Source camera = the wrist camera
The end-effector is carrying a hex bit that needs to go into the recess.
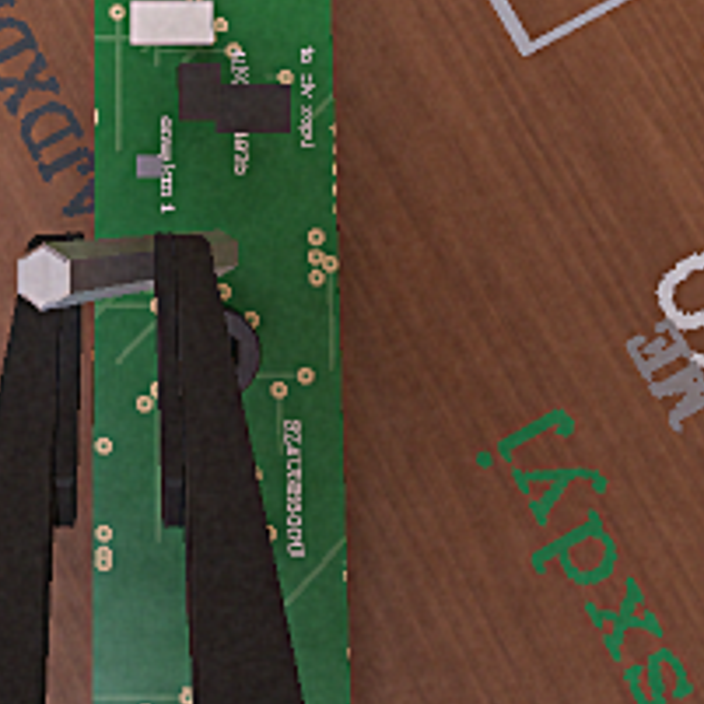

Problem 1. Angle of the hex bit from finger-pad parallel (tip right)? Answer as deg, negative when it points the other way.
18.5

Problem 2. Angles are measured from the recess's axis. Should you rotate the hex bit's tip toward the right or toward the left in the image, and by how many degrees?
Toward the left, 18.5°

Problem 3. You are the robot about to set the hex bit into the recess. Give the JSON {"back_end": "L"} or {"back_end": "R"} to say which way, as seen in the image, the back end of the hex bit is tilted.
{"back_end": "L"}

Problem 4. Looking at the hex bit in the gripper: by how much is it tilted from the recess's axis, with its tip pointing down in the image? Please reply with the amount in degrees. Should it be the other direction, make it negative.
1.6

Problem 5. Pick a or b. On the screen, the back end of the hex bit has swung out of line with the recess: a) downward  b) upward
b

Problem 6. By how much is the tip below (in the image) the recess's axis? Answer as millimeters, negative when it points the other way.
-12.5

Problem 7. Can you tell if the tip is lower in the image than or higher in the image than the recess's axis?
higher

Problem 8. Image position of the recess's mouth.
[217, 353]

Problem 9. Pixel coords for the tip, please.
[220, 252]

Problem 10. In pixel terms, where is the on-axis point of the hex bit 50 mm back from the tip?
[75, 272]

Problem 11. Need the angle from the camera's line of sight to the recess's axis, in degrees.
8.2°

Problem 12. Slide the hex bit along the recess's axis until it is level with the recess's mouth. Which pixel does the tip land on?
[216, 248]

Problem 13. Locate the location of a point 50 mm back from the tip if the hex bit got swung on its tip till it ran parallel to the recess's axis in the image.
[261, 291]
